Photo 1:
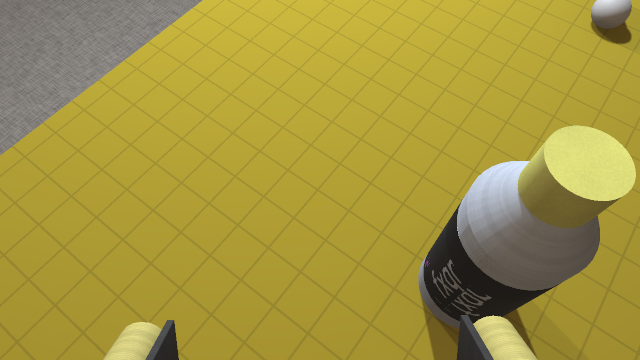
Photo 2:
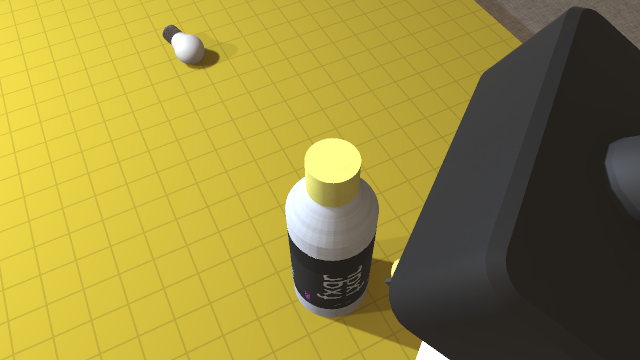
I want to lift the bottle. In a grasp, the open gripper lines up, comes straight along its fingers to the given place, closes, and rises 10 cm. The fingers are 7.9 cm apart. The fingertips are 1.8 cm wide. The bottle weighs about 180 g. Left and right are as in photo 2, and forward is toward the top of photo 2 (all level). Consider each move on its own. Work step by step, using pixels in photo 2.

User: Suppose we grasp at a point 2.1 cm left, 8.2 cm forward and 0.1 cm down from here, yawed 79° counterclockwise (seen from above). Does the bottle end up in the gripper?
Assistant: Open fingertips: [249, 169] and [379, 249]
Their height above the table: 12.9 cm
Way in: clear.
The fingers overlap it by 2.7 cm from their tips.
Width at the pads: 2.7 cm
Once gripped, the pads press on it head-on.
Weight: about 180 g
Center of mass: [331, 241]
The pads can hold that.
Answer: Yes.

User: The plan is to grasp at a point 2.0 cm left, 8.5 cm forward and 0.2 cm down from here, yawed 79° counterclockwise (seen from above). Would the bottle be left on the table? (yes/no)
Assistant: Open fingertips: [252, 164] and [380, 242]
Their height above the table: 12.8 cm
Way in: clear.
The fingers overlap it by 2.9 cm from their tips.
Width at the pads: 2.7 cm
Once gripped, the pads press on it head-on.
Weight: about 180 g
Center of mass: [331, 241]
The pads can hold that.
Answer: no

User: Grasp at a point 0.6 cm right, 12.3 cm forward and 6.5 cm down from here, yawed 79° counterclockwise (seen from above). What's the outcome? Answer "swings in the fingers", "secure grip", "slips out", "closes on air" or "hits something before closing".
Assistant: Open fingertips: [306, 176] and [409, 237]
Their height above the table: 6.5 cm
Way in: clear.
The fingers overlap it by 0.7 cm from their tips.
They meet a corner or a slope.
That's too steep for friction to hold.
Answer: slips out

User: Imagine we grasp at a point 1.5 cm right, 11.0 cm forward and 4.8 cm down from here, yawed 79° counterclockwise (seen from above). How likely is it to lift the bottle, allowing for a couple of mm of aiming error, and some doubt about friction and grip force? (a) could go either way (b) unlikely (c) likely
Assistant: Open fingertips: [320, 178] and [432, 244]
Their height above the table: 8.1 cm
Way in: clear.
The fingers overlap it by 1.5 cm from their tips.
They only catch its edge, so the first finger pushes it aside.
Answer: b

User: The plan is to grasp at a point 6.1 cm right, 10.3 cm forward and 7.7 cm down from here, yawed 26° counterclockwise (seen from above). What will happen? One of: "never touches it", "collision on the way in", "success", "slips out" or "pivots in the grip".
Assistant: Open fingertips: [433, 191] and [453, 302]
Their height above the table: 5.2 cm
Way in: clear.
Between the pads: nothing. They close 5.4 cm short of it.
Answer: never touches it

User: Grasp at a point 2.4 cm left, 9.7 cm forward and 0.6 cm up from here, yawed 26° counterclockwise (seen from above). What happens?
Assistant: Open fingertips: [304, 114] and [304, 243]
Their height above the table: 13.6 cm
Way in: clear.
The fingers overlap it by 1.7 cm from their tips.
Width at the pads: 2.7 cm
Once gripped, the pads press on it head-on.
Weight: about 180 g
Center of mass: [331, 241]
The pads can hold that.
Answer: It's held firmly, and lifts cleanly.

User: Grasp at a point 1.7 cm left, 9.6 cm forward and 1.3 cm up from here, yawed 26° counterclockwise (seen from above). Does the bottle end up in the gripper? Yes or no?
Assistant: Open fingertips: [317, 107] and [320, 238]
Their height above the table: 14.3 cm
Way in: clear.
The fingers overlap it by 0.8 cm from their tips.
Width at the pads: 2.7 cm
Once gripped, the pads press on it head-on.
Weight: about 180 g
Center of mass: [331, 241]
The pads can hold that.
Answer: Yes

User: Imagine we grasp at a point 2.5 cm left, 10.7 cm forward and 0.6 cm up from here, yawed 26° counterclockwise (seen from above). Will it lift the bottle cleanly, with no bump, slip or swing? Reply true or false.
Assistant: Open fingertips: [303, 101] and [302, 224]
Their height above the table: 13.5 cm
Way in: clear.
The fingers overlap it by 1.8 cm from their tips.
Width at the pads: 2.7 cm
Once gripped, the pads press on it head-on.
Weight: about 180 g
Center of mass: [331, 241]
The pads can hold that.
Answer: true
